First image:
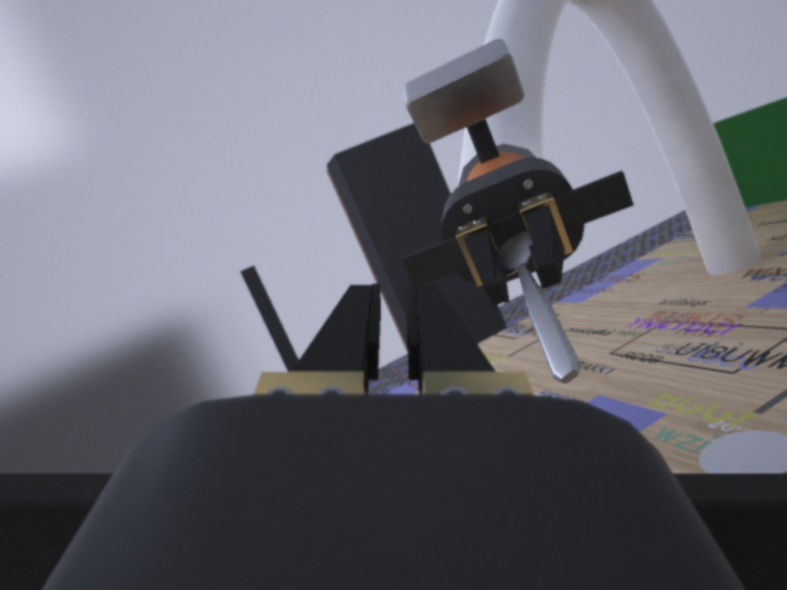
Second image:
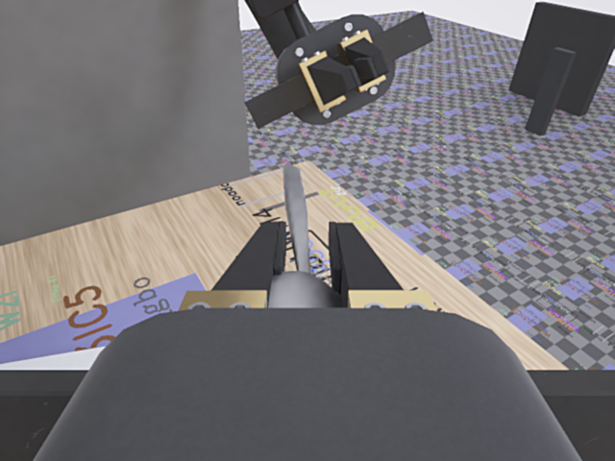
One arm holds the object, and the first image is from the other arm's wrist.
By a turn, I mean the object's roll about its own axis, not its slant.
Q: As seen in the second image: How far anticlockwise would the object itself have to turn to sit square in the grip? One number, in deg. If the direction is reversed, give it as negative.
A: 19.5
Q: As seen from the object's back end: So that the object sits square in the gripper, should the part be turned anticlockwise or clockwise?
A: Anticlockwise
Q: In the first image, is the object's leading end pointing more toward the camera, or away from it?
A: Toward
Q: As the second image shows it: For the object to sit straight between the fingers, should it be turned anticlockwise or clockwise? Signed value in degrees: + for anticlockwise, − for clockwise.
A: 19.5
